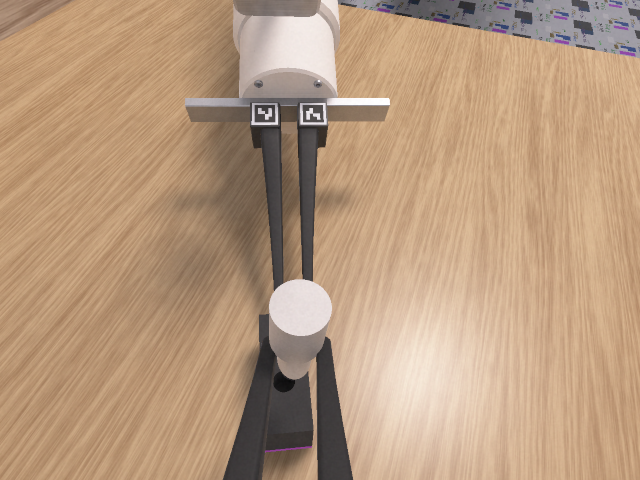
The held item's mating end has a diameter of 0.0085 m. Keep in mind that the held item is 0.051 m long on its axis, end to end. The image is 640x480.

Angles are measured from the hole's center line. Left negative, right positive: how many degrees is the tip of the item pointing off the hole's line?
-3°
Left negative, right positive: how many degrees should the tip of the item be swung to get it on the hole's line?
3°
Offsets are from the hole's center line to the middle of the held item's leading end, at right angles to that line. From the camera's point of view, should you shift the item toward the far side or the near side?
The far side
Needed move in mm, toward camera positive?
-7.1 mm
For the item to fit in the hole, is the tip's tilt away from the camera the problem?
Yes
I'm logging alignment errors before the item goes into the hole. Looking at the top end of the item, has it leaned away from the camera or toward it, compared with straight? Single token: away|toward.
toward
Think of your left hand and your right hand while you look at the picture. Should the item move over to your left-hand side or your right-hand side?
It should move over to the left-hand side.
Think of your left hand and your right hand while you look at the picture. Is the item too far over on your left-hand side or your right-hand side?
It's too far over on the right-hand side.
